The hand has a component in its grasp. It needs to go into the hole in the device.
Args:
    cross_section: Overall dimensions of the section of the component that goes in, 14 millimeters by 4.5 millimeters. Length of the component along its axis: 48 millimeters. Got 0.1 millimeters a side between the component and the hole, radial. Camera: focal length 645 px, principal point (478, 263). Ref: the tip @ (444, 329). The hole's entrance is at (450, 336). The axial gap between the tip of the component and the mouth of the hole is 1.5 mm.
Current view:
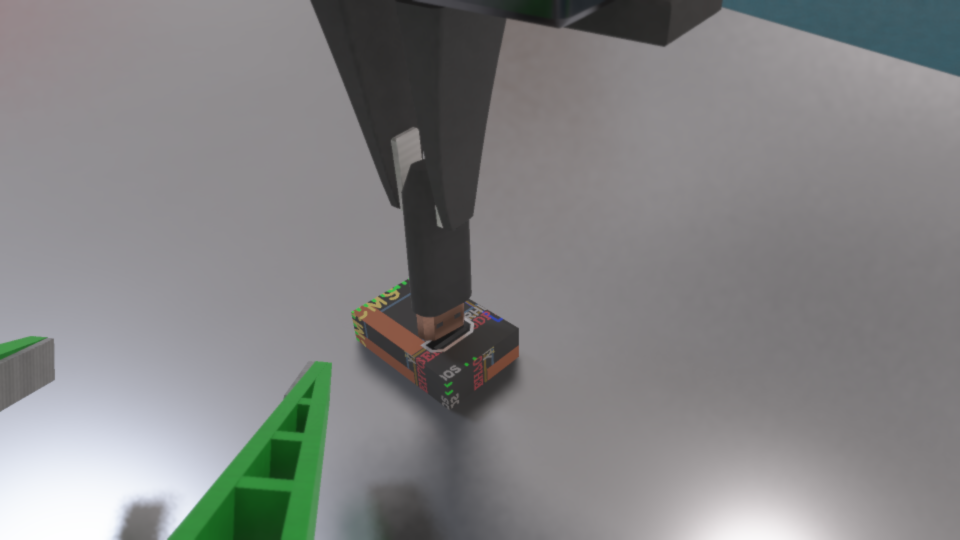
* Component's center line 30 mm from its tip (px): (438, 231)
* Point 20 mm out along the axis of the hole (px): (445, 276)
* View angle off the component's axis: 54 degrees
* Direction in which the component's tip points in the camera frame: [0.02, 0.86, 0.50]
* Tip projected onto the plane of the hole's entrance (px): (444, 333)
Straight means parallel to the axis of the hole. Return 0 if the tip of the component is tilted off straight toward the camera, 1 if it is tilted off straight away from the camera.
0
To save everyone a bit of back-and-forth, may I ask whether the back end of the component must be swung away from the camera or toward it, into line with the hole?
Toward
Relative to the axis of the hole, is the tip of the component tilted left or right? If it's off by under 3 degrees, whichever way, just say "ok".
ok
